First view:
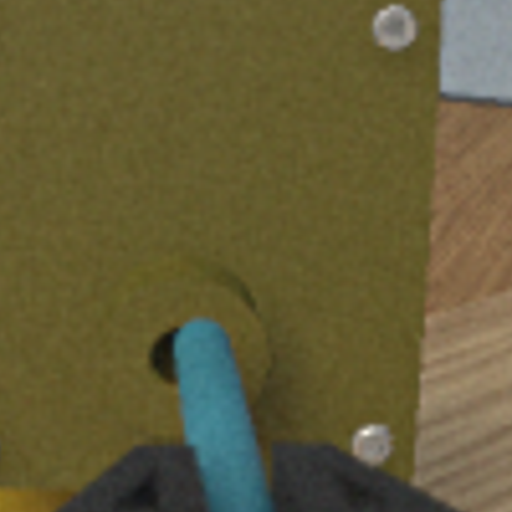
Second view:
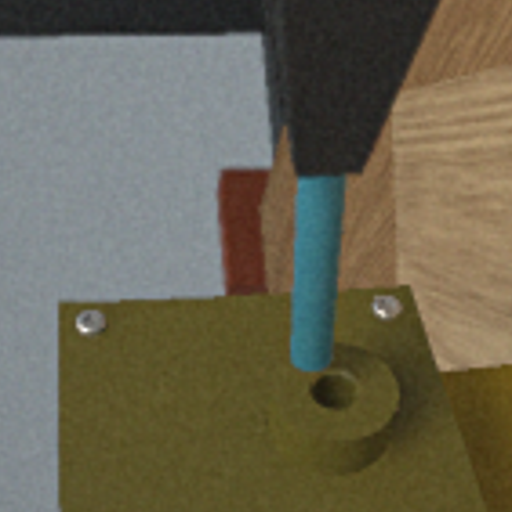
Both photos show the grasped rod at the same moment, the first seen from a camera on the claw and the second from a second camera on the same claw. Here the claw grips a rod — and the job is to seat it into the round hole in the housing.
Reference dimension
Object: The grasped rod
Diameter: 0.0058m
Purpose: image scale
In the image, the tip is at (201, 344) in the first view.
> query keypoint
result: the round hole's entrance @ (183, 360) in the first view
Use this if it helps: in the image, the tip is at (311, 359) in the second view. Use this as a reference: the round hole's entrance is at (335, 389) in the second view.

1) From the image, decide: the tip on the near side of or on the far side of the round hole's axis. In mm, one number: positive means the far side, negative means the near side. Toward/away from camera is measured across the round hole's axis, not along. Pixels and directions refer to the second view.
0.5
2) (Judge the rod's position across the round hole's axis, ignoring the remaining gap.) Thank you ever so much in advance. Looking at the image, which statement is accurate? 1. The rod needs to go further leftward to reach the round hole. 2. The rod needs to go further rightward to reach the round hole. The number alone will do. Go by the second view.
2
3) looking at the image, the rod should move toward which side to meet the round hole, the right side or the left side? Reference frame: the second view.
the right side
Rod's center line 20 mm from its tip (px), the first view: (214, 409)
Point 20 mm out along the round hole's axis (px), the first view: (194, 433)
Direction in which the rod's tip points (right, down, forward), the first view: [-0.09, -0.27, 0.96]
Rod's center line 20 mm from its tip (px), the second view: (317, 261)
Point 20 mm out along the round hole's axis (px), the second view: (350, 296)
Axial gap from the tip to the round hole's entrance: 5.5 mm
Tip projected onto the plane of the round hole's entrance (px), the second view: (308, 382)
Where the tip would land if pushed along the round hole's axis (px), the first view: (198, 327)
